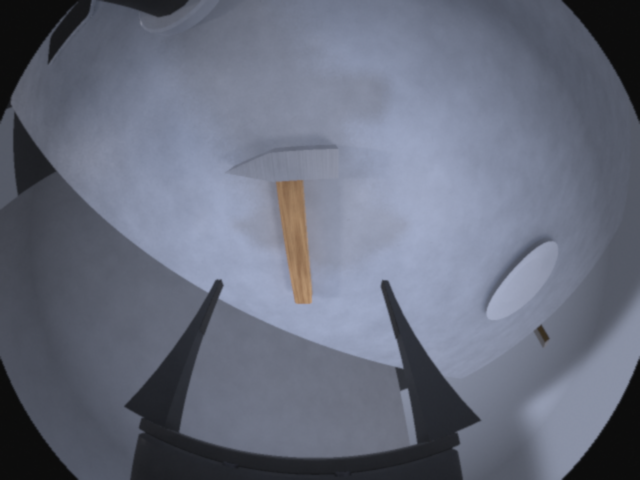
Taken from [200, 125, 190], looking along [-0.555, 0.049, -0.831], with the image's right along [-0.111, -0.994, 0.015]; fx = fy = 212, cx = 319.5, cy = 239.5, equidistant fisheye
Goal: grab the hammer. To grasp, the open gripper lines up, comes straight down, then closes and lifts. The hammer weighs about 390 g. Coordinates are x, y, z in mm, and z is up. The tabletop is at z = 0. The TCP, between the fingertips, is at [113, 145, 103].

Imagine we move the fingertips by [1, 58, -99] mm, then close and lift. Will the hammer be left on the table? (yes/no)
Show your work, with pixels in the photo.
Open fingertips: [208, 217] and [296, 214]
Their height above the table: 4 mm
Way in: a finger hits the hammer at [296, 224].
Answer: yes
